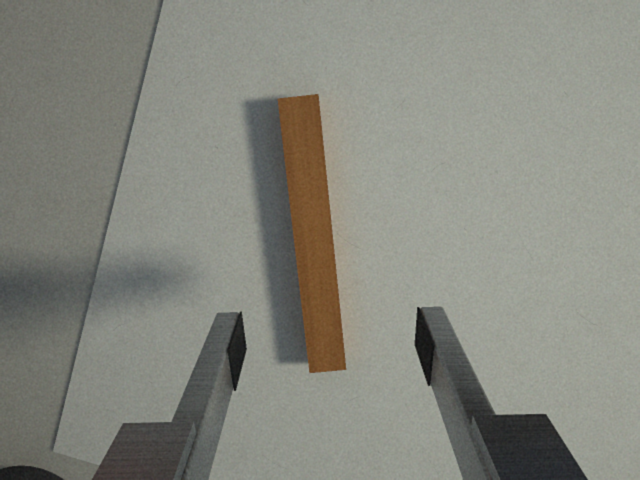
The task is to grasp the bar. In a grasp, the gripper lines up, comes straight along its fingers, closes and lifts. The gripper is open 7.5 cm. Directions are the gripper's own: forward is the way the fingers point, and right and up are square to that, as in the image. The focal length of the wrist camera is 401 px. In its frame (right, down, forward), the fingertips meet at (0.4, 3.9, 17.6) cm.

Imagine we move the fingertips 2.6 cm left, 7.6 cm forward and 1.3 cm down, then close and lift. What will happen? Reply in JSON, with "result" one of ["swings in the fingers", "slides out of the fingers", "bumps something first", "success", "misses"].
{"result": "success"}
